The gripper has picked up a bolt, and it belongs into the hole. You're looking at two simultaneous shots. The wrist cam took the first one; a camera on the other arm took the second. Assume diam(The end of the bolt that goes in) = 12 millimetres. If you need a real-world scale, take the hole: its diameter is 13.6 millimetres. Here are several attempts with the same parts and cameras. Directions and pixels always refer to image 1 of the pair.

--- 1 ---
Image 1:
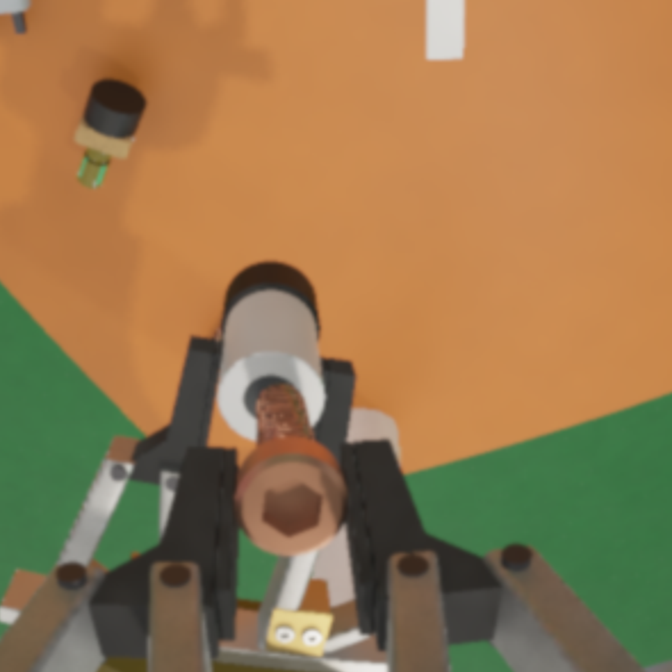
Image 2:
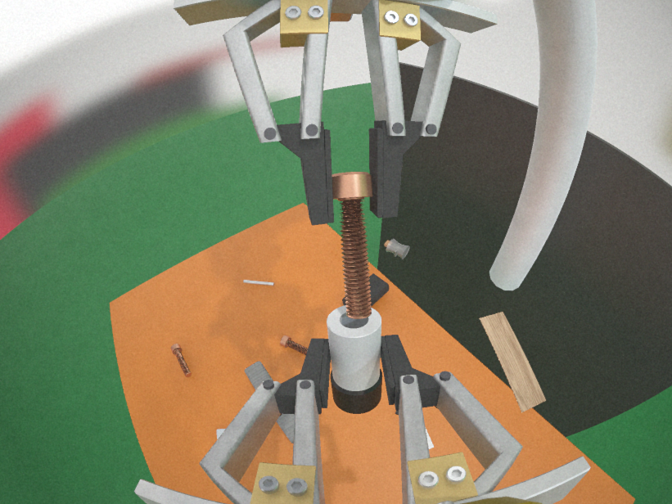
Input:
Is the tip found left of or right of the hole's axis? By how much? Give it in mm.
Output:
2 mm right
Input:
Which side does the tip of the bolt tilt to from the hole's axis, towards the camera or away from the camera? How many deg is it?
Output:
15° away
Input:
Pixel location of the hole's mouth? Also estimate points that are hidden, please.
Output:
(271, 399)

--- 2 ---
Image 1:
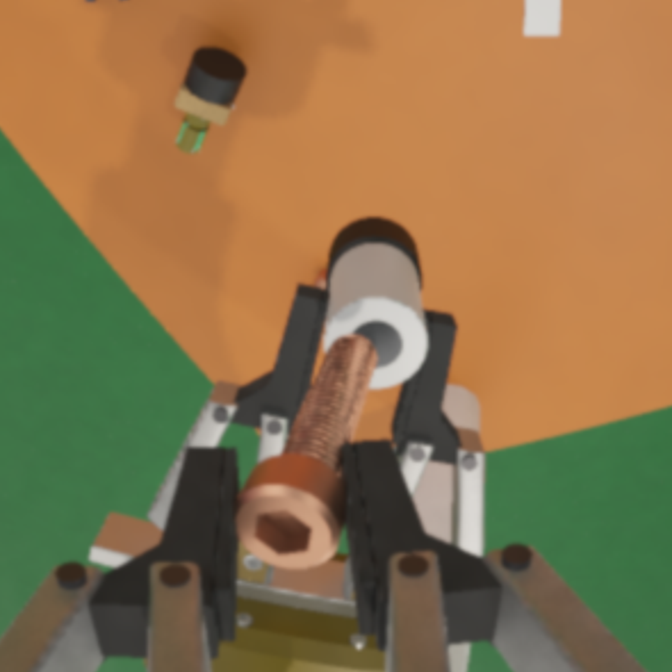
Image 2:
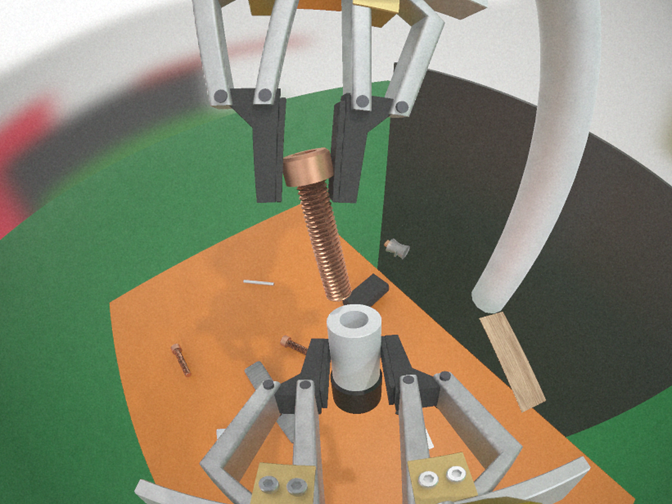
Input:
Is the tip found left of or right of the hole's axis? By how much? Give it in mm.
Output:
6 mm left
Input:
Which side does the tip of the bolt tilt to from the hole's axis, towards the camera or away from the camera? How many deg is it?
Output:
0°
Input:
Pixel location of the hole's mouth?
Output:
(375, 344)
